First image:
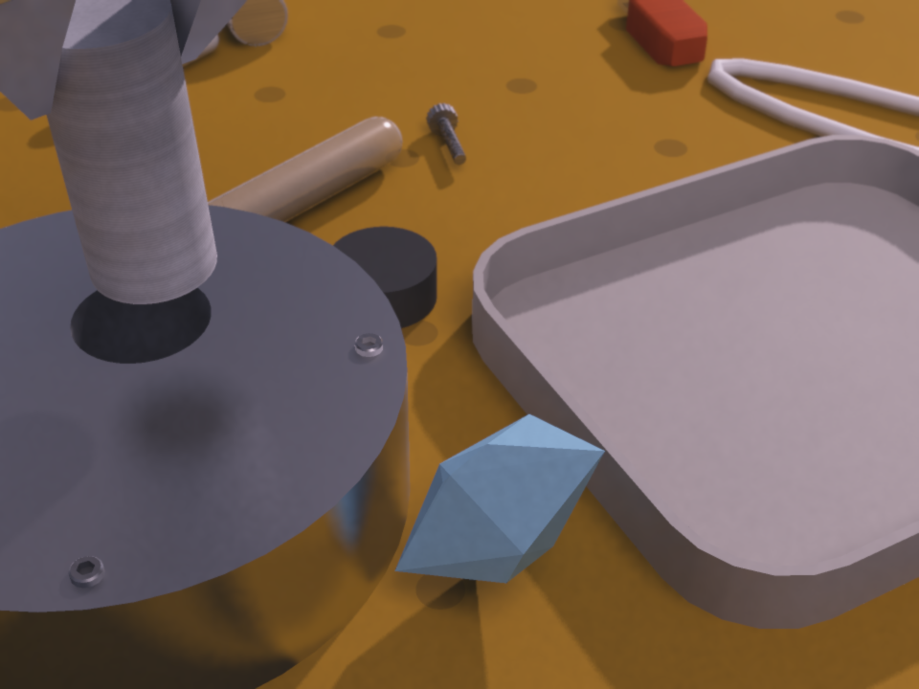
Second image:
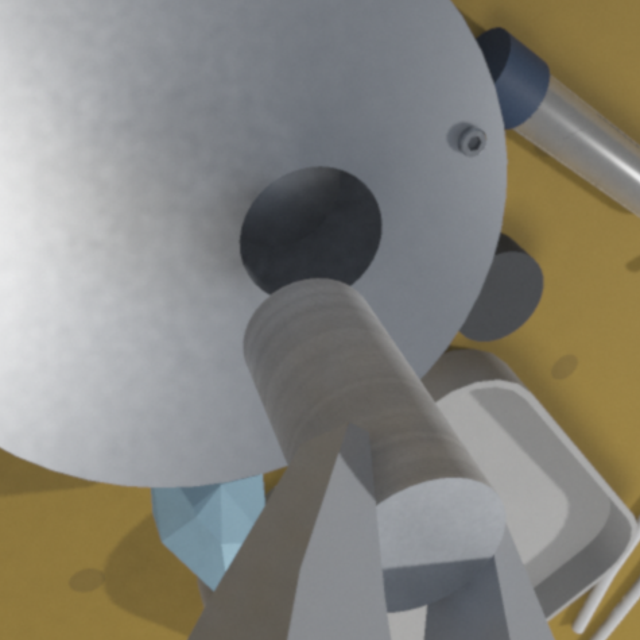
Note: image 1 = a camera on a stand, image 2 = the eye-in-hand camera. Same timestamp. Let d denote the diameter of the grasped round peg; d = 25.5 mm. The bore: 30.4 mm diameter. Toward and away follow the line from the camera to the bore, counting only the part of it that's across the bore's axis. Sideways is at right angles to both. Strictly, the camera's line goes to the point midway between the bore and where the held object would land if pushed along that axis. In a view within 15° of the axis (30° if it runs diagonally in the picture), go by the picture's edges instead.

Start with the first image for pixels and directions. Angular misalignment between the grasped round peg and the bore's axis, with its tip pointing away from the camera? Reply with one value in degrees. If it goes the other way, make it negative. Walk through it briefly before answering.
If it were straight, the grasped round peg would be seen about 54° from end-on
It's seen about 53° from end-on
Its tail end leans 54 - 53 = 1° closer to the camera, so its tip points farther from the camera
So: 1
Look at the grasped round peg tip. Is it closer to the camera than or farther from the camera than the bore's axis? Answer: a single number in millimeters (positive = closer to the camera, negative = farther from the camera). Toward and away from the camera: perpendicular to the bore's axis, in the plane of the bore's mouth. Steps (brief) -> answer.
The first image: tip at (153, 263), bore at (141, 317)
The second image: tip at (310, 339), bore at (313, 238)
Let g be the gap along the axis, d the offset away from the first image's camera, and s the offset to the right in the first image
s ≈ 4.6 mm
In the first image it looks 10.3 mm out along the axis: 0.79 g + 0.62 d - 0.01 s = 10.3
In the second image it looks -11.2 mm across the axis (right is positive): 1.0 d - 0.05 s = -11.2
Solving: g = 21.7 mm, d = -11.0 mm
So: 11.0
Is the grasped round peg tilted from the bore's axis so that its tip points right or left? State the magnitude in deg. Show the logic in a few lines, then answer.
Tip at (153, 263)
50 mm back along its center line: (103, 41)
If it were straight, that would be at (113, 38)
The difference has a component of 9.9 px left
At about 5.79 px/mm, that's 9.9 / 5.79 = 1.7 mm
Its tail end leans asin(1.7 / 50) = 2° that way, so its tip points right
So: 2 degrees right
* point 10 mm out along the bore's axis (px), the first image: (134, 281)
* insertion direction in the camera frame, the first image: [0.00, 0.76, 0.65]
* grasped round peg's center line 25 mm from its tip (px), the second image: (352, 417)
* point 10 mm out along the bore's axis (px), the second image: (328, 261)
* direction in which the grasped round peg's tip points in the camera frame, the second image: [-0.37, -0.57, 0.73]
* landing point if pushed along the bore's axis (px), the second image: (278, 282)
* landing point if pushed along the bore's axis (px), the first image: (168, 345)
